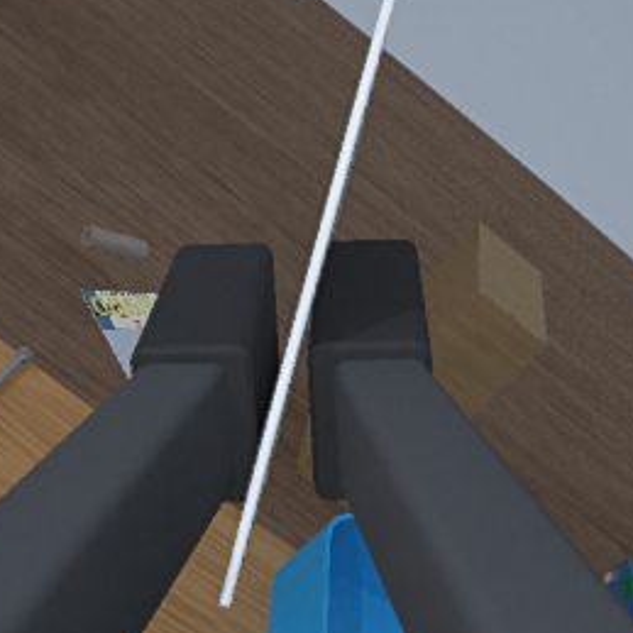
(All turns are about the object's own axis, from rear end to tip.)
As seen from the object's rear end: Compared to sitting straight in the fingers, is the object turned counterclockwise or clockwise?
Clockwise
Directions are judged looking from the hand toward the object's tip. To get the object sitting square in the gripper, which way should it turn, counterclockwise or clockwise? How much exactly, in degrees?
17° counterclockwise
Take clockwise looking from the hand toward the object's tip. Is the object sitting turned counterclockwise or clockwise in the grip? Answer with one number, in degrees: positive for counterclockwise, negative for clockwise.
-17
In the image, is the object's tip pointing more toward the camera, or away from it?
Away
